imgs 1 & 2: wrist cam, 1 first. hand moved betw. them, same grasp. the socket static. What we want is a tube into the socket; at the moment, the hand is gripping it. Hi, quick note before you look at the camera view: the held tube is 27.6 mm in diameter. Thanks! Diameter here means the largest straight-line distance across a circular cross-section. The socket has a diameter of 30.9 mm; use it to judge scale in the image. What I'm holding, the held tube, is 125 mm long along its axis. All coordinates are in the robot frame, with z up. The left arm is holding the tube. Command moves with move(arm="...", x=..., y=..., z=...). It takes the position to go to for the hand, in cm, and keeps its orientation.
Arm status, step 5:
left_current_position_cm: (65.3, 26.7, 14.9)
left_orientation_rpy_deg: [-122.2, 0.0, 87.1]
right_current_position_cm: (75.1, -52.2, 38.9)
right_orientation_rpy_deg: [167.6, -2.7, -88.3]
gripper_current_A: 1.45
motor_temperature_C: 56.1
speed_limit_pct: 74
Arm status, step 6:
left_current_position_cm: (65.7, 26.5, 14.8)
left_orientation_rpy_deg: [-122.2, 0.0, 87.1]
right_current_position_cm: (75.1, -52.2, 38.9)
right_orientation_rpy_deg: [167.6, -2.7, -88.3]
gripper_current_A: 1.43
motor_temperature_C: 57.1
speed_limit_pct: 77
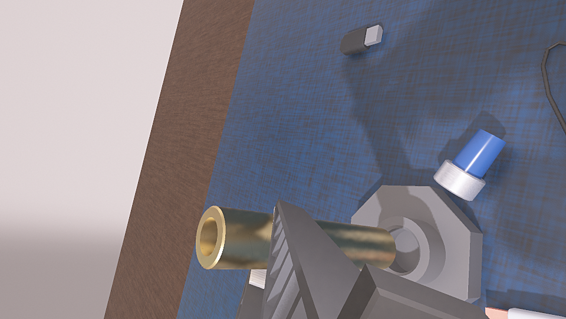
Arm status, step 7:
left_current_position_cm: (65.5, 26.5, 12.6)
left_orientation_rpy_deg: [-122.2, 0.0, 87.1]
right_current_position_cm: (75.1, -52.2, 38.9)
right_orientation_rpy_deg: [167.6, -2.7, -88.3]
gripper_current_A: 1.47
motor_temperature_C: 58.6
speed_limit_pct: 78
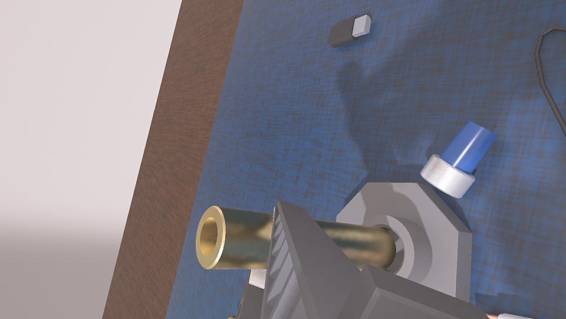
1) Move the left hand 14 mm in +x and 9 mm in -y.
move(arm="left", x=66.9, y=25.6, z=12.6)

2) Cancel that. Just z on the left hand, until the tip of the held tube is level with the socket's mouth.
move(arm="left", x=65.5, y=26.5, z=12.6)

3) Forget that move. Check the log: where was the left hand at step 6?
(65.7, 26.5, 14.8)

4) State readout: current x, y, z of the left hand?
(65.5, 26.5, 12.6)

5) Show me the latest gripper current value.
1.47 A
